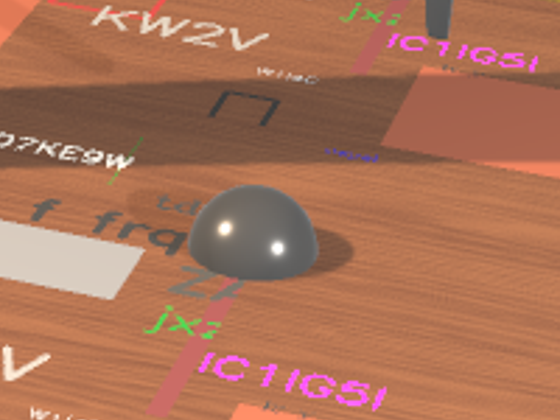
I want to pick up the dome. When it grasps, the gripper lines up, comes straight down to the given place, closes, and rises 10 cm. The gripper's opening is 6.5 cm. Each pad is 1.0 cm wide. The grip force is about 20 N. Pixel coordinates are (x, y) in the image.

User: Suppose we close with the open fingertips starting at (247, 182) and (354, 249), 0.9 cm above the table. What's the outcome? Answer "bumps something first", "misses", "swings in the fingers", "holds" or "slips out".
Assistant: slips out
